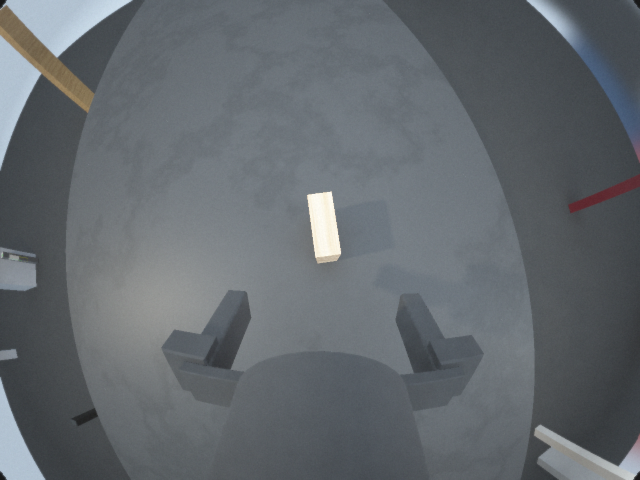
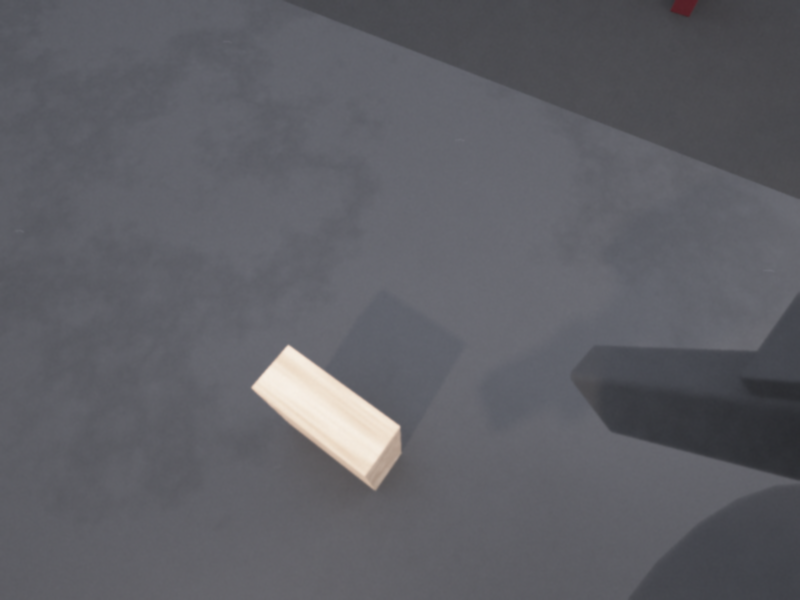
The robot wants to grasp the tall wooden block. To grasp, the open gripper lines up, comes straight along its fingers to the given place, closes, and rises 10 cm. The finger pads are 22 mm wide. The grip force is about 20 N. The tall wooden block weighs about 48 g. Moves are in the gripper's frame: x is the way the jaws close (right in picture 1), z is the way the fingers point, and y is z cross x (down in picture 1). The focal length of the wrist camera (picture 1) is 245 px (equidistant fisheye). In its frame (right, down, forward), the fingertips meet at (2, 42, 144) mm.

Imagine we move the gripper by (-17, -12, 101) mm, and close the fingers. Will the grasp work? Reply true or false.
true

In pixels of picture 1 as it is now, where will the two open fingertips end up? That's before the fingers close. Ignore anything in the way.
(260, 234) and (354, 235)

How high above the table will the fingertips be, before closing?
40 mm
